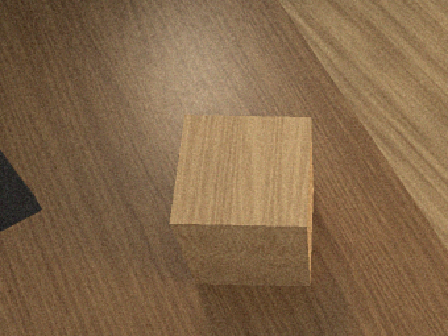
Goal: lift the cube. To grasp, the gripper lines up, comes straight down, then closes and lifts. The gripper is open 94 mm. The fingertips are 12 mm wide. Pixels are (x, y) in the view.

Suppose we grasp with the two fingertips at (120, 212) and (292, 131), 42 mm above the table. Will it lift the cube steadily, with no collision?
No.
